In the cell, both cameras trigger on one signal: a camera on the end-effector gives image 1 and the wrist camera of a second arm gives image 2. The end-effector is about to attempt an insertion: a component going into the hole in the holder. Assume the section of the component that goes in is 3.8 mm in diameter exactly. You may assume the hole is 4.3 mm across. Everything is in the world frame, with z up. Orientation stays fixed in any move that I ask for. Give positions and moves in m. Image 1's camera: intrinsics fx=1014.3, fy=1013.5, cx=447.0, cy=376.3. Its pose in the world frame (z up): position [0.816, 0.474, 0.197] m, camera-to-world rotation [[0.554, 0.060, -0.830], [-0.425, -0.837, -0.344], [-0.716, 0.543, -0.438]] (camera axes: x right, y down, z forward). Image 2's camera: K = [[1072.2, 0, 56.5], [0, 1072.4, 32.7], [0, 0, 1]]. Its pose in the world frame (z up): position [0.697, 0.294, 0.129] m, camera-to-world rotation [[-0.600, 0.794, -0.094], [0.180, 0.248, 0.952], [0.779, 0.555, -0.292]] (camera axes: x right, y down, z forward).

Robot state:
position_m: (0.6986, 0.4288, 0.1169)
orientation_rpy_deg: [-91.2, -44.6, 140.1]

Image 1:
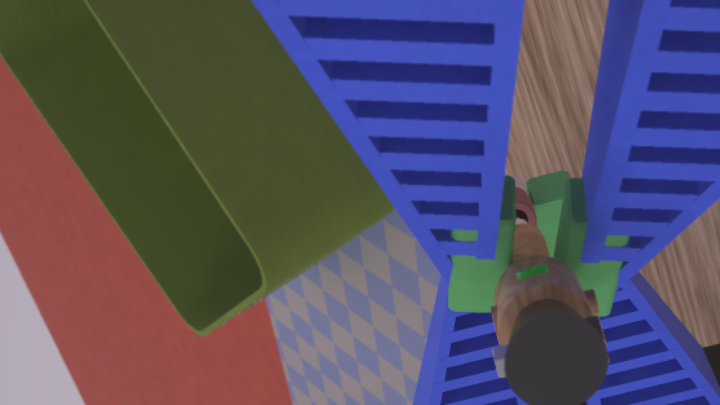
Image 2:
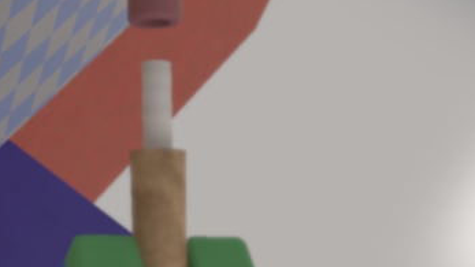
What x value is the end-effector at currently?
0.6986 m

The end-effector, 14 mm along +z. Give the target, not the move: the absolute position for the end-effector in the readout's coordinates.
(0.6986, 0.4288, 0.1309)
